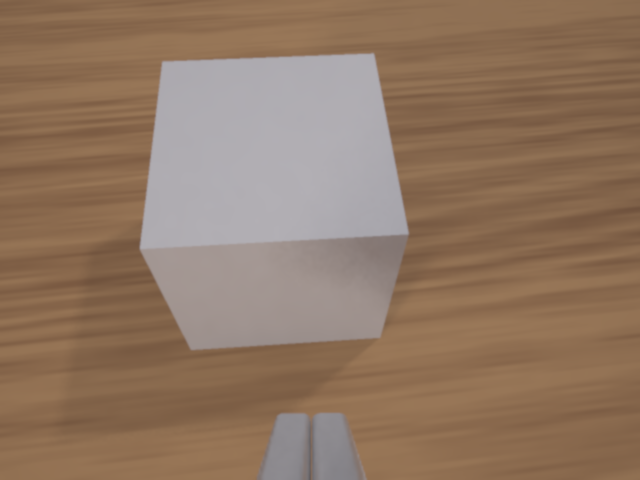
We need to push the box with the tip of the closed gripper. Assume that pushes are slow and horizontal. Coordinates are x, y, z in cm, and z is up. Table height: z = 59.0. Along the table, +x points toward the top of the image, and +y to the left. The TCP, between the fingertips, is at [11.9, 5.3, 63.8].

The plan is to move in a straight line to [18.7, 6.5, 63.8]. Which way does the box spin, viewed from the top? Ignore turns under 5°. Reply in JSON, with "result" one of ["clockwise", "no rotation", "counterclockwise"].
{"result": "no rotation"}

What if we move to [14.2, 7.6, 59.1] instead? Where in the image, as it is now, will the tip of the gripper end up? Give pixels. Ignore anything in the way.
[234, 406]

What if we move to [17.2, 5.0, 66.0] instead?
[326, 182]

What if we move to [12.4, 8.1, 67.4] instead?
[132, 371]
